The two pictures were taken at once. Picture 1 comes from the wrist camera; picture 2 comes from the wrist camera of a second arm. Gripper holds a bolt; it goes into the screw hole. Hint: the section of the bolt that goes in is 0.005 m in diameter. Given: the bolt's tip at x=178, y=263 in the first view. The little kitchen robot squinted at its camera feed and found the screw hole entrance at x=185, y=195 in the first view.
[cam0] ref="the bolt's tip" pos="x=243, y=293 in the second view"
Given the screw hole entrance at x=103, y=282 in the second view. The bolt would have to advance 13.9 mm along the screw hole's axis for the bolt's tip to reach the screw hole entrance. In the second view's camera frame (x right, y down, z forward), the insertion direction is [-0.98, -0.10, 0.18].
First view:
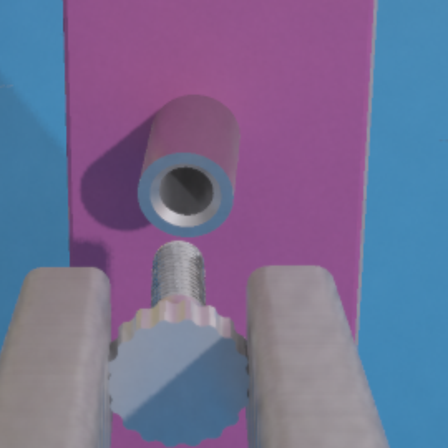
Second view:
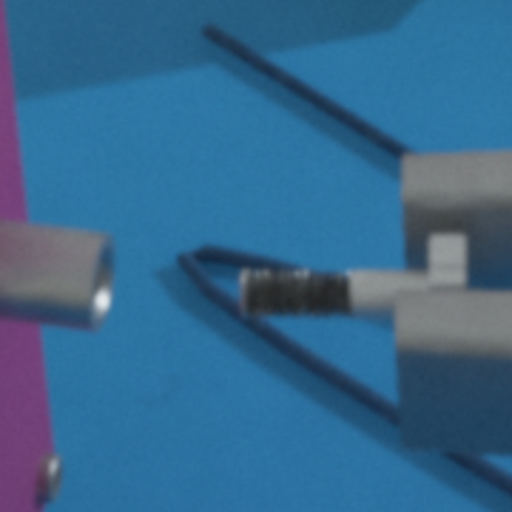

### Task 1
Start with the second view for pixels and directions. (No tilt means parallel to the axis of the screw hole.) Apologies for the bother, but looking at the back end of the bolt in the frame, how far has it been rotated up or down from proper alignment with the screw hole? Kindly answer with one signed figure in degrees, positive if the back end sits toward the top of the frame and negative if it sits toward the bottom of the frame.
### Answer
+6°
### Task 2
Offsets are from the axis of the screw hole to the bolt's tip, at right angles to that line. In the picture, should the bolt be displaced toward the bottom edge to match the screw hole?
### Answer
Yes
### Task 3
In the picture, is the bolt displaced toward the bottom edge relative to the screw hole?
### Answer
No
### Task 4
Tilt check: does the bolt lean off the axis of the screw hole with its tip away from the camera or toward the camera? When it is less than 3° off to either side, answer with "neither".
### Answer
neither
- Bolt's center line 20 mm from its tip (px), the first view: x=178, y=375
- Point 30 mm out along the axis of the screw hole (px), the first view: x=157, y=366
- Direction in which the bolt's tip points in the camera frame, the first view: [0.00, -0.32, 0.95]
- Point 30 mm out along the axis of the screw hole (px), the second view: x=407, y=320
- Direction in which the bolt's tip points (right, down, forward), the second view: [-0.99, 0.01, 0.15]
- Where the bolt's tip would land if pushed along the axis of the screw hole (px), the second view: x=104, y=276
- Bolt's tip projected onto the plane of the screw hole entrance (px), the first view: x=189, y=191
